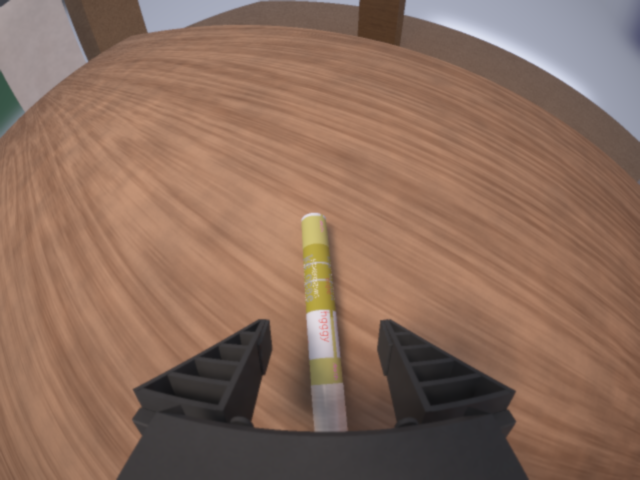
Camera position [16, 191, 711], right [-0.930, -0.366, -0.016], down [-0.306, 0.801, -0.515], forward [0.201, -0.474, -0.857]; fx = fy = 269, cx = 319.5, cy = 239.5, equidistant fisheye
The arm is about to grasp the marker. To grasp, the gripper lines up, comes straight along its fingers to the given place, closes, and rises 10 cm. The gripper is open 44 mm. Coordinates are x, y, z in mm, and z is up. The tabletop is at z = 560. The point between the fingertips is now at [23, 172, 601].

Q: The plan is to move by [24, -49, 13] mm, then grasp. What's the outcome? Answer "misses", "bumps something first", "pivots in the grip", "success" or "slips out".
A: misses
